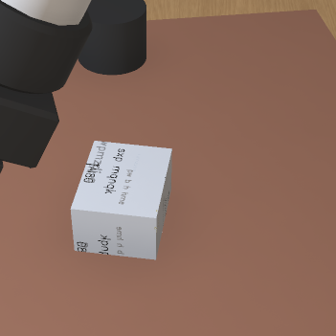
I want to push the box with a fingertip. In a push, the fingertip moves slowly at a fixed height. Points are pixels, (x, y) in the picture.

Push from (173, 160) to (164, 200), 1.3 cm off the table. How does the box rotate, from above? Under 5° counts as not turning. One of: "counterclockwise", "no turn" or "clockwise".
clockwise
